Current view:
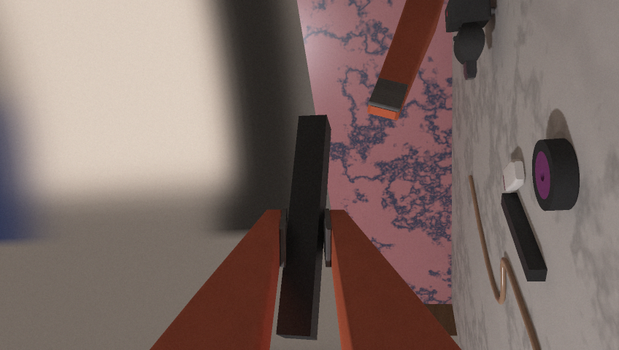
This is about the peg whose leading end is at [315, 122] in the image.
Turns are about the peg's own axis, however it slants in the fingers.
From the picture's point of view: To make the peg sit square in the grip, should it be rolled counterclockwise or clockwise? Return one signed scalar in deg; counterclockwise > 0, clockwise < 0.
-12.2

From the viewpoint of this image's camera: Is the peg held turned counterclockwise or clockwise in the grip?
counterclockwise
